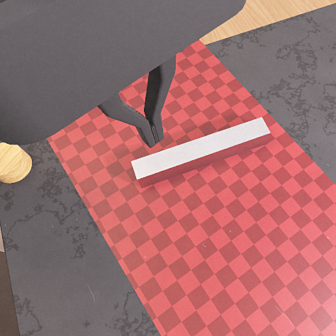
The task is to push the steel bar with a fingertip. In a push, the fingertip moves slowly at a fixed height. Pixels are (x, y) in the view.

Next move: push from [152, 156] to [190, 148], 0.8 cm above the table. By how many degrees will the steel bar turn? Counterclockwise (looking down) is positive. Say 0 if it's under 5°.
0
